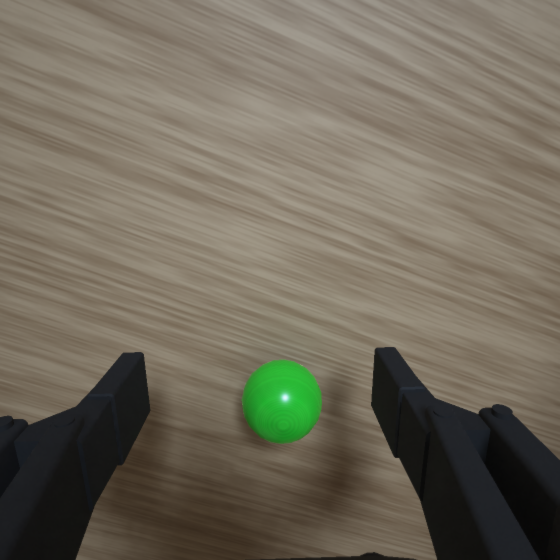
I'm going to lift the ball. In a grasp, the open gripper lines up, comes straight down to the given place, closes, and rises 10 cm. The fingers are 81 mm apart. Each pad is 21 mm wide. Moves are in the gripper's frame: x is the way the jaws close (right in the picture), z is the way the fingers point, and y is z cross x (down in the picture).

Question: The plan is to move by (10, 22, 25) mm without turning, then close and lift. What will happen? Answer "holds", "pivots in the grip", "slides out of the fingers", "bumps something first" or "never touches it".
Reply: holds

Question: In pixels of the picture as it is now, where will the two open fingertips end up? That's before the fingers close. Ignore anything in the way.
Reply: (193, 396) and (376, 392)

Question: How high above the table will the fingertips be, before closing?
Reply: 21 mm
